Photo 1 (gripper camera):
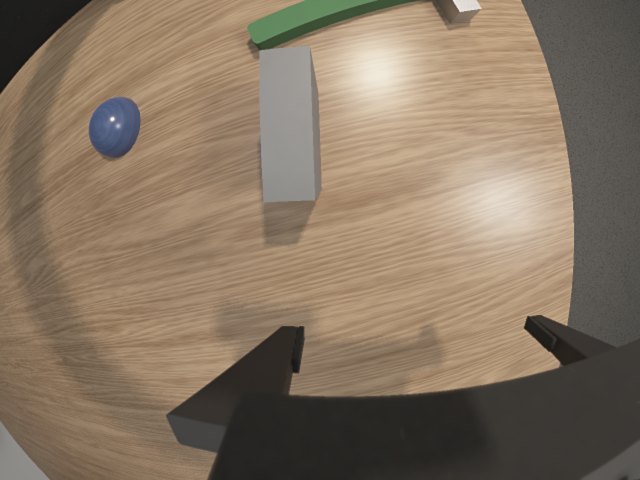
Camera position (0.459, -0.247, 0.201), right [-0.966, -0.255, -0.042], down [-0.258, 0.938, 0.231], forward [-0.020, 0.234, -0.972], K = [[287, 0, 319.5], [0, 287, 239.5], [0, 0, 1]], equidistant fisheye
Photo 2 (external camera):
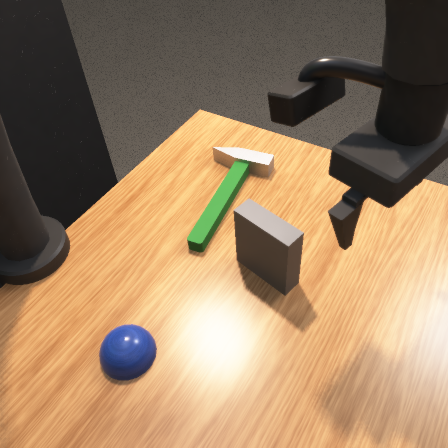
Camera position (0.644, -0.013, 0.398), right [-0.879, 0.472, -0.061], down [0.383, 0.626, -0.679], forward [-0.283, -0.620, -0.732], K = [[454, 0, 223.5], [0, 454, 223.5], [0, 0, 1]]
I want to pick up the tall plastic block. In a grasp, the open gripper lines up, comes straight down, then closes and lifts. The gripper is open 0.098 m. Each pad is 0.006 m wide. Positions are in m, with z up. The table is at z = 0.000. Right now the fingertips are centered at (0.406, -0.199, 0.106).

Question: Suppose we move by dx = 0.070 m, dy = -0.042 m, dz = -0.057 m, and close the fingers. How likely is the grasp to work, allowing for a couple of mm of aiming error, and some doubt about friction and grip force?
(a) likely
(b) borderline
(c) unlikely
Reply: a
